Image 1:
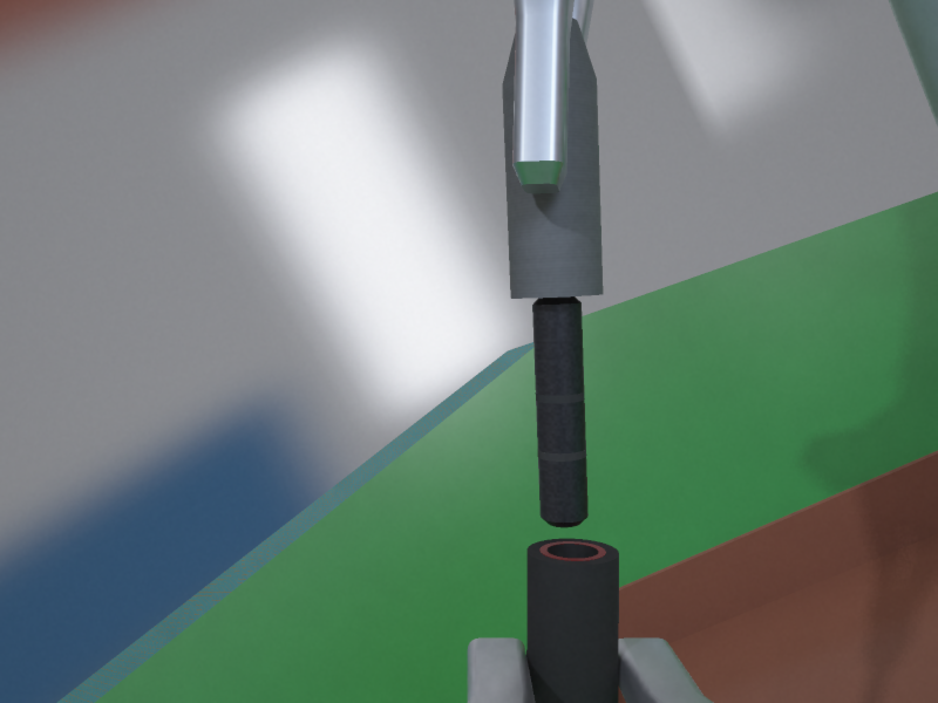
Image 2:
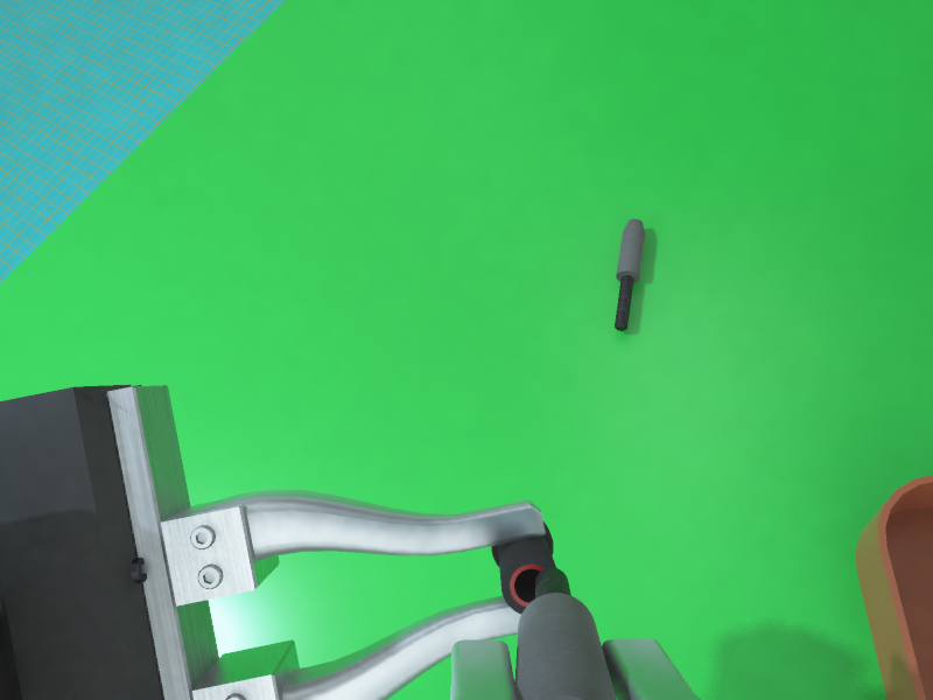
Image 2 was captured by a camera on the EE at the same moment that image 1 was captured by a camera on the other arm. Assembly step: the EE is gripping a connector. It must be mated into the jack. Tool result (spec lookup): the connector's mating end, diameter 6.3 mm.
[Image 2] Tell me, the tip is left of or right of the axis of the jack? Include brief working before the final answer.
Tip at [551, 583], jack at [531, 585]
Gap along the axis ≈ 2.7 mm
Pushed straight in, it lands at [550, 579]
Its miss has a component of 20.3 px right
Scale that way ≈ 5.15 px/mm
Offset = 20.3 / 5.15 = 3.9 mm
Answer: right

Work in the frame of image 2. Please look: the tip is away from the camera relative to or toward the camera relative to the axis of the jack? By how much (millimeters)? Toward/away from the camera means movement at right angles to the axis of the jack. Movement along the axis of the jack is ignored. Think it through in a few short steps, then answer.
Image 2: tip at [551, 583], jack at [531, 585]
Image 1: tip at [564, 522], jack at [572, 551]
Let g be the gap along the axis, d the offset away from image 2's camera, and s the offset to the right in image 2
s ≈ 3.9 mm
In image 2 it looks 0.3 mm out along the axis: 0.28 g + 0.96 d - 0.04 s = 0.3
In image 1 it looks 3.7 mm out along the axis: 0.96 g + 0.06 d + 0.28 s = 3.7
Solving: g = 2.7 mm, d = -0.3 mm
Answer: toward, 0.3 mm

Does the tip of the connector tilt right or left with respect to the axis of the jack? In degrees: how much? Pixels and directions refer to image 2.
right, 3 degrees

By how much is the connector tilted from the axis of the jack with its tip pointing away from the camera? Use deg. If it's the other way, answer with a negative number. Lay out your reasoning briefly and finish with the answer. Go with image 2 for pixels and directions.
If it were straight, the connector would be seen about 17° from end-on
It's seen about 14° from end-on
Its rear end leans 17 - 14 = 3° toward the camera, so its tip points away from the camera
Answer: 3
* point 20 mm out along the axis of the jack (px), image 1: [573, 395]
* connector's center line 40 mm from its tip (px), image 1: [553, 218]
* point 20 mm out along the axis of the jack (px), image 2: [538, 620]
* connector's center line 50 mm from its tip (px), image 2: [562, 683]
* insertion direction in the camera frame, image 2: [0.02, 0.02, 1.00]
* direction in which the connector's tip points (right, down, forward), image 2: [0.08, 0.06, 0.99]
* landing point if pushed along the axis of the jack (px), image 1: [564, 542]
